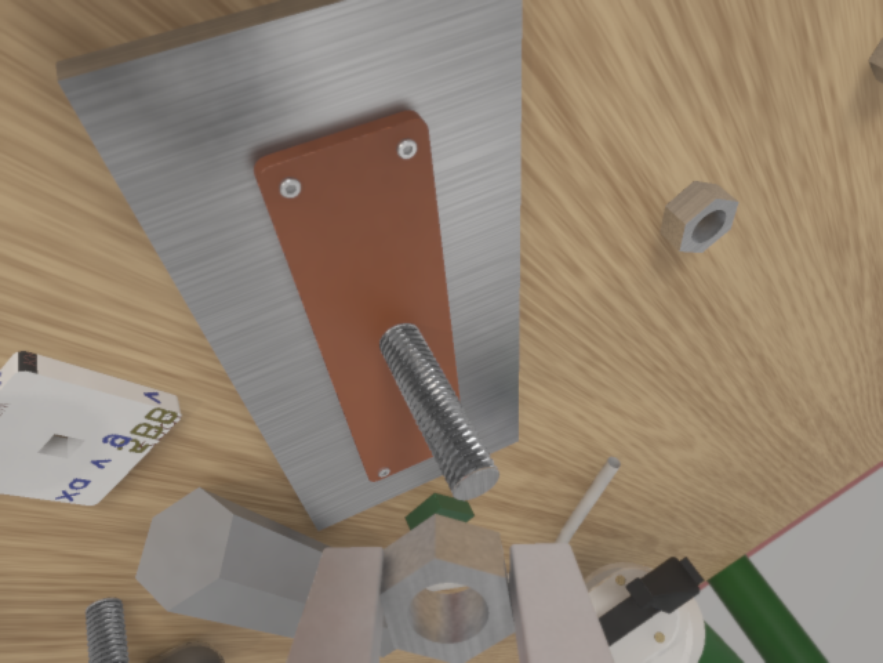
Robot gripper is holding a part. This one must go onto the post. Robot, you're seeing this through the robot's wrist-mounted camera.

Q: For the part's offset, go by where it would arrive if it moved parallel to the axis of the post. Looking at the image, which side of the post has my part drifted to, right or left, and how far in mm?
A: Left, 12 mm

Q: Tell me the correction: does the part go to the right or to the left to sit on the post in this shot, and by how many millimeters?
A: To the right, 12 millimeters

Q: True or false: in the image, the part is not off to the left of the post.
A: False

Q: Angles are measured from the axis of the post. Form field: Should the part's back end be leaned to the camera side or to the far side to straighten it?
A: The back end should be leaned 30° to the far side.

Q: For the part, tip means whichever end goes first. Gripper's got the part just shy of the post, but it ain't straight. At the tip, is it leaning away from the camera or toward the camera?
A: Away

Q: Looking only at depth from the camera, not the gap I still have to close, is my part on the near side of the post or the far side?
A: It's on the near side.

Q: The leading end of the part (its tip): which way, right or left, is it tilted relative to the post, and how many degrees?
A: Right, 15°

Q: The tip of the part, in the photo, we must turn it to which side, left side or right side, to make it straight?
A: left

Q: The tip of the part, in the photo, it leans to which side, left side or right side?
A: right
